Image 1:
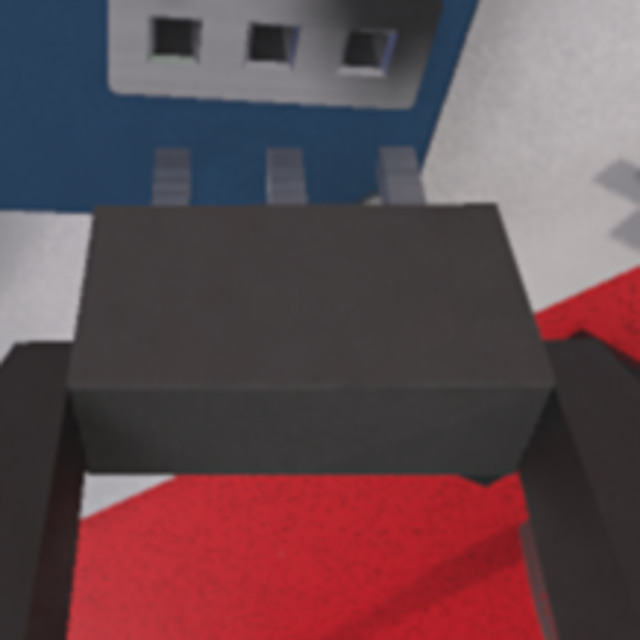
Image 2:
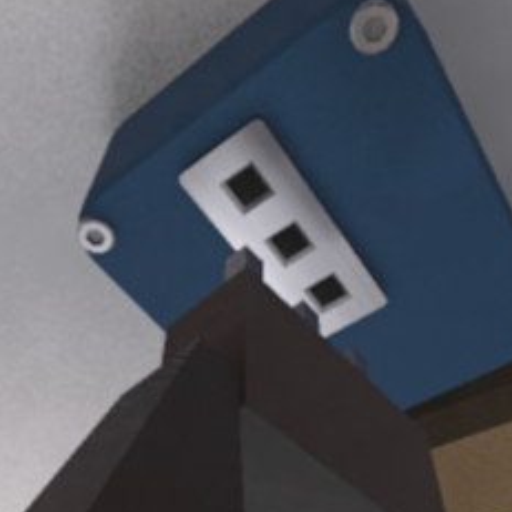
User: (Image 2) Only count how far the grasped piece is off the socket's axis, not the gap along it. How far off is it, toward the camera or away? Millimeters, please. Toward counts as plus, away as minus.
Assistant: +0.7 mm

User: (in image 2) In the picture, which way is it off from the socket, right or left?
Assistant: right

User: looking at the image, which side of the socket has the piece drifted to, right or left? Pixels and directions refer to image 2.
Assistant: right

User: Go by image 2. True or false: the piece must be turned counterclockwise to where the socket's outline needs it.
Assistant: False

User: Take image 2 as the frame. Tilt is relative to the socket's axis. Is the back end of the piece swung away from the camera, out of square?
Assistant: Yes
